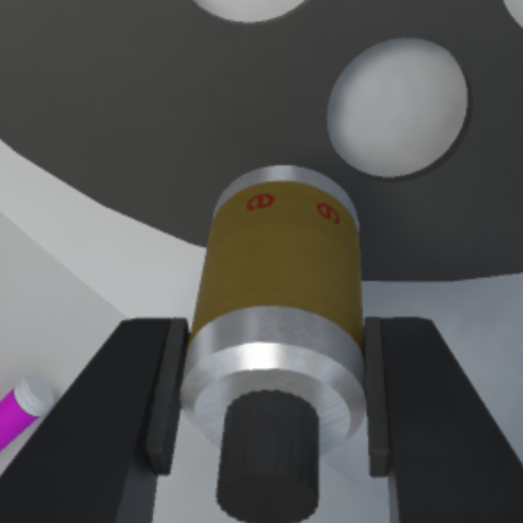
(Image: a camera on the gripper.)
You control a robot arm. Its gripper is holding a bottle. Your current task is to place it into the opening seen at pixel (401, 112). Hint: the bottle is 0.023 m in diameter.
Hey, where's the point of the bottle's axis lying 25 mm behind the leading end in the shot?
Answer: [278, 328]
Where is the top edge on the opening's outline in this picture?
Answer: [403, 38]
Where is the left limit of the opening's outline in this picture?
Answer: [327, 118]
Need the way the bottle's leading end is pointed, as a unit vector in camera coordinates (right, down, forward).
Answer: [-0.02, -0.53, 0.85]
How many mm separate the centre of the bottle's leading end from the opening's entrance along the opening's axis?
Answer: 17.6 mm
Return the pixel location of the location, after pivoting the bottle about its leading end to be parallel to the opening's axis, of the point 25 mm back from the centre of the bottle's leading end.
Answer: [317, 300]
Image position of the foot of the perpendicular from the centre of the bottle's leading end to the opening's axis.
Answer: [433, 147]
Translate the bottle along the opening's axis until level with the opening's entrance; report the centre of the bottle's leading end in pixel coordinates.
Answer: [270, 175]
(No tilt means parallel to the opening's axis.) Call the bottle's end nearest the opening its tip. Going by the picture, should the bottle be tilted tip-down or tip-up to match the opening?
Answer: tip-down
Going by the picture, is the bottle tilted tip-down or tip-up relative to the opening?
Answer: tip-up
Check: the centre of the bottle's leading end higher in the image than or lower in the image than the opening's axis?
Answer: Lower
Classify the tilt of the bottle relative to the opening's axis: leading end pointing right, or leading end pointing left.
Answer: Right
